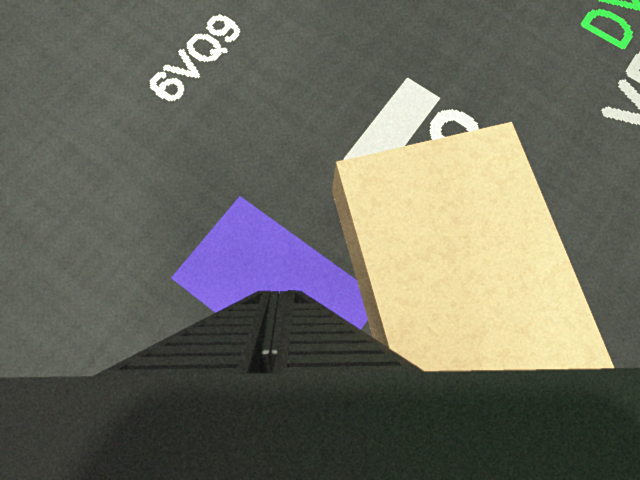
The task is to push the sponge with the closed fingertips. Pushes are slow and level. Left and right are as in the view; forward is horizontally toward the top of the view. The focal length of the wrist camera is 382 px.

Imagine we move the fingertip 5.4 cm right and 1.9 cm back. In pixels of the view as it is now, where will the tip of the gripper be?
[454, 363]

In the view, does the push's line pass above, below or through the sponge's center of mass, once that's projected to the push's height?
Below it

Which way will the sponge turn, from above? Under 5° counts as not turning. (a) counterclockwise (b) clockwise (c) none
a
